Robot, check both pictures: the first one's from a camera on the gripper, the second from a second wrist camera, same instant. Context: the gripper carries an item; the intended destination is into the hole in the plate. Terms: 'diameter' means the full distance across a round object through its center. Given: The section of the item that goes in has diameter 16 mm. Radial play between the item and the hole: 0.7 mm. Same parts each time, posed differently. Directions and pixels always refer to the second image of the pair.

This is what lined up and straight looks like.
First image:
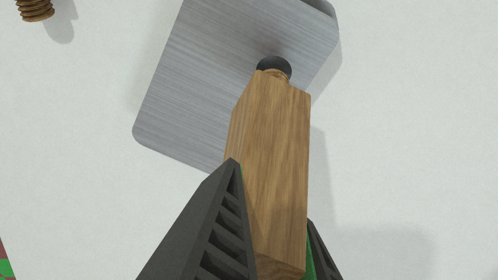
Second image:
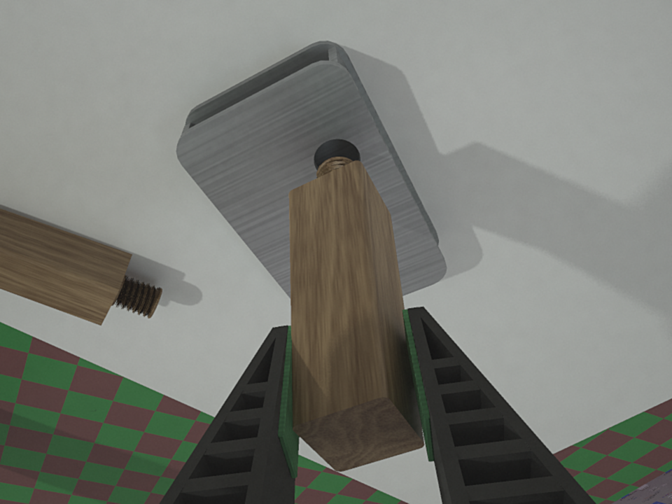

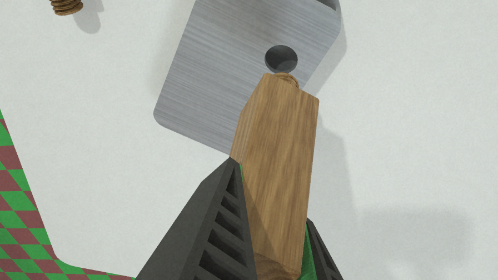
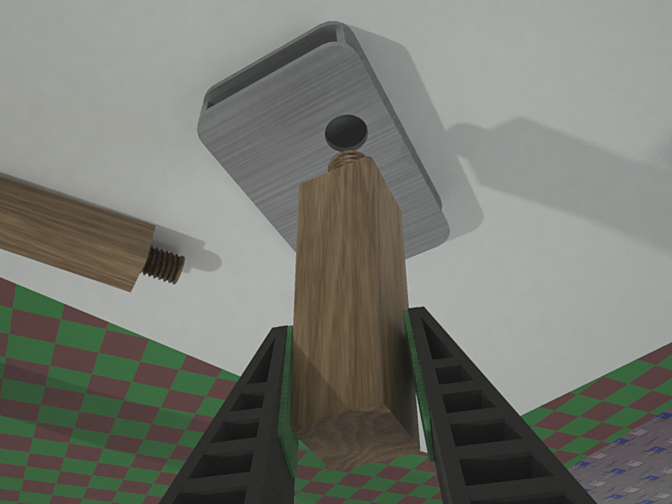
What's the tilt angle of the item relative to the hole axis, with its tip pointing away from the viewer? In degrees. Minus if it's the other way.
3
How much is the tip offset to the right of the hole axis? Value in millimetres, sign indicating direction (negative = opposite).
0
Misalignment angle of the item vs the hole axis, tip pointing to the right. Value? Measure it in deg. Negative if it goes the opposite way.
3
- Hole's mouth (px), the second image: (346, 133)
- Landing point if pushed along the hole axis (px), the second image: (344, 123)
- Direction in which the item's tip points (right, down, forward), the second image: [0.01, -0.67, 0.74]

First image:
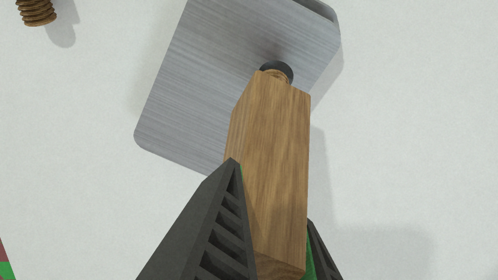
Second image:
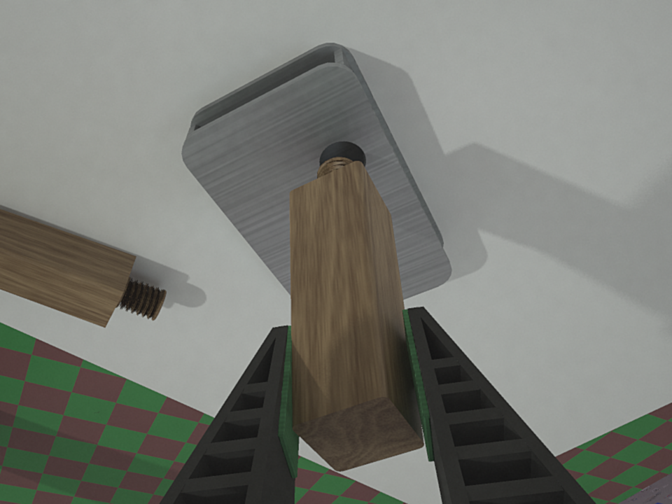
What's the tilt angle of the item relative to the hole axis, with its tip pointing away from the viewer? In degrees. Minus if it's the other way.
0
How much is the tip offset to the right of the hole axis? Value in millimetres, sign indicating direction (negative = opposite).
-2
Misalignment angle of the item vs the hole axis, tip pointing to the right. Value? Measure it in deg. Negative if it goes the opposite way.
0
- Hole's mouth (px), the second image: (342, 162)
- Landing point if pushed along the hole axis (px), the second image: (337, 161)
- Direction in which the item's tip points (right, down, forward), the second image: [-0.04, -0.64, 0.77]
